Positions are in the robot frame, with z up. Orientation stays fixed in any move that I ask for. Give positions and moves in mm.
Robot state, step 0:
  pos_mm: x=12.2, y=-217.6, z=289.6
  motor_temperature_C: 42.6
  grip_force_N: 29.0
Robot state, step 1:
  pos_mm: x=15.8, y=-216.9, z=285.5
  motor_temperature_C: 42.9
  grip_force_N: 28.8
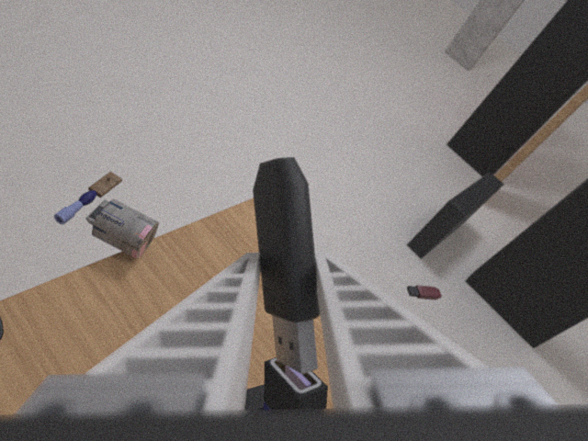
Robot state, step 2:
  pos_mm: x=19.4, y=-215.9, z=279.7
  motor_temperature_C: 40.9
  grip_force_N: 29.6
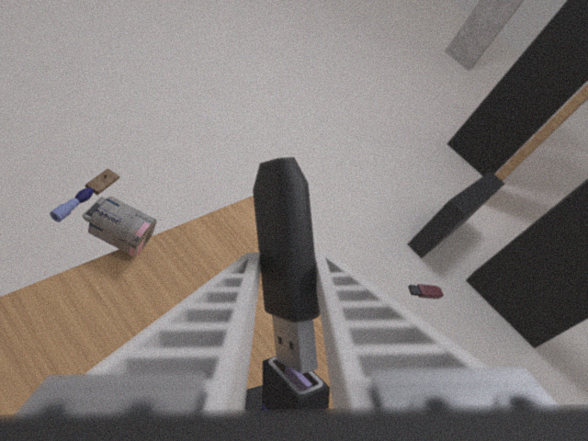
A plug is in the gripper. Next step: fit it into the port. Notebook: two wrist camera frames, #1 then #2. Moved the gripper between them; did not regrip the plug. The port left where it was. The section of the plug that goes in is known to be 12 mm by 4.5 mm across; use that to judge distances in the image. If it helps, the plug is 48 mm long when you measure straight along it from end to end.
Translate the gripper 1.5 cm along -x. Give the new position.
x=4.4, y=-215.9, z=279.7
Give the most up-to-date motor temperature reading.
40.9 C
